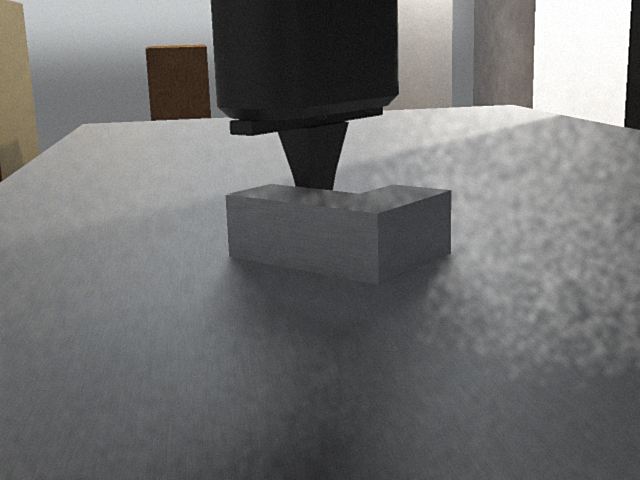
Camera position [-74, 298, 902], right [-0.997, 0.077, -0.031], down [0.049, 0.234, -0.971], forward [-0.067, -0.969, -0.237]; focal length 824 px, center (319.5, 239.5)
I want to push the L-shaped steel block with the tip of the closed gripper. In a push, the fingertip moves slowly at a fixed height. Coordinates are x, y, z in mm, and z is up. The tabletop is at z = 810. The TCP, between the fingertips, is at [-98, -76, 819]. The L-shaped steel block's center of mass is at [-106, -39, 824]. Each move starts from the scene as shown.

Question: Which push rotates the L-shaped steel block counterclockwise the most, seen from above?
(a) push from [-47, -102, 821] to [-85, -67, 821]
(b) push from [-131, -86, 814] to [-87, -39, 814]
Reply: (b)

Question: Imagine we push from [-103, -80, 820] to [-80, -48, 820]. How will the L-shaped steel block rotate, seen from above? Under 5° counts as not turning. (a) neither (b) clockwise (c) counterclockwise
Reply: c

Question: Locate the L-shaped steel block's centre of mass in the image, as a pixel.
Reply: [340, 228]

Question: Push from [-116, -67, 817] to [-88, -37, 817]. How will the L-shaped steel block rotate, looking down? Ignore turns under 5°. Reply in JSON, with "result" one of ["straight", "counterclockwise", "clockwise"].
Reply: {"result": "counterclockwise"}

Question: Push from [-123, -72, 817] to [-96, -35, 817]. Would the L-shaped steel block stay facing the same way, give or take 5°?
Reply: No.

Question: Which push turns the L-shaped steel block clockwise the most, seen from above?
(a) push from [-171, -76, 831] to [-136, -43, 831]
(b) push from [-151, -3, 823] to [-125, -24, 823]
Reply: (a)

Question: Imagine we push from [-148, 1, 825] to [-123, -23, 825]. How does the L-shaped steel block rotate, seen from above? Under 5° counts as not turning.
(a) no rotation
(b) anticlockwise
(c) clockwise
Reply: a

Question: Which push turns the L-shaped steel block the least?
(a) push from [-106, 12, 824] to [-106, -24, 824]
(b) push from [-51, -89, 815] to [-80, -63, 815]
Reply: (b)

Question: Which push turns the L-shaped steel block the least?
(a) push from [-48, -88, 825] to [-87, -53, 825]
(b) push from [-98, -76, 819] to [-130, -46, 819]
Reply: (a)
